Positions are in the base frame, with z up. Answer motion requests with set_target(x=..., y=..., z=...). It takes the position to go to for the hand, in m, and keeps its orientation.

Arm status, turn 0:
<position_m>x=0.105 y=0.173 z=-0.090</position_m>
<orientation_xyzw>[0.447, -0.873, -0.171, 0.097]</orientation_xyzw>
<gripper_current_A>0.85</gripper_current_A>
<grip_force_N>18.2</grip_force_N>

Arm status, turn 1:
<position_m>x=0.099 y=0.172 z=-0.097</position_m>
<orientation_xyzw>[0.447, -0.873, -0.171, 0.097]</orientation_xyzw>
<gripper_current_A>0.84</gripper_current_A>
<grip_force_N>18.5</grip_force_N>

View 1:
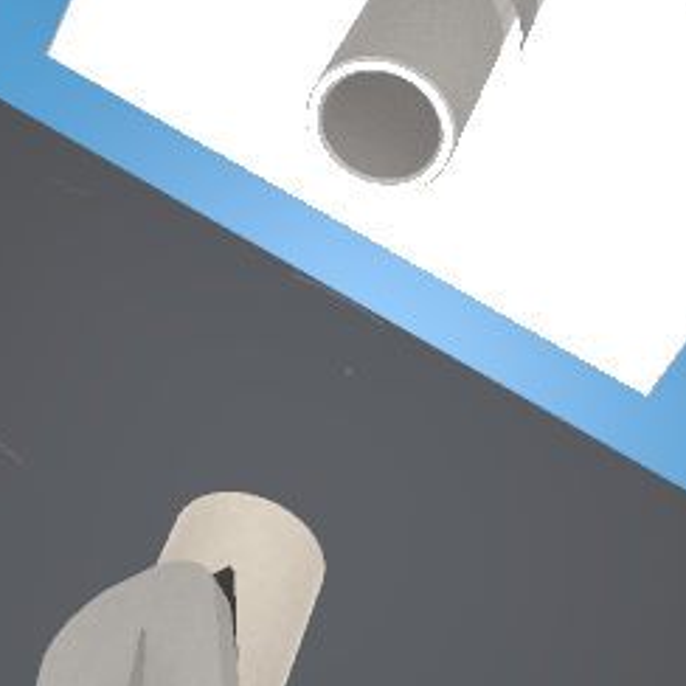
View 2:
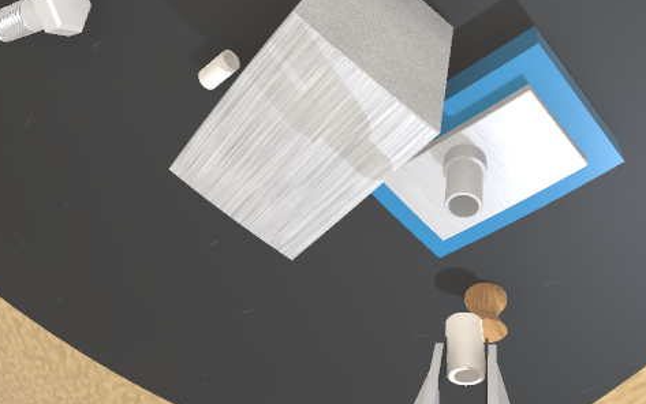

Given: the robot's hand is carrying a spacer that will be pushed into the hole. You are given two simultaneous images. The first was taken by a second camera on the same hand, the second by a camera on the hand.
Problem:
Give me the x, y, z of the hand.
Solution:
x=0.099 y=0.172 z=-0.097
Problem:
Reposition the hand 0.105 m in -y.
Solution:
set_target(x=0.099, y=0.067, z=-0.097)
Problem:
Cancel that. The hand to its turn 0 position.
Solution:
set_target(x=0.105, y=0.173, z=-0.090)
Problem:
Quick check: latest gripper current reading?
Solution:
0.84 A
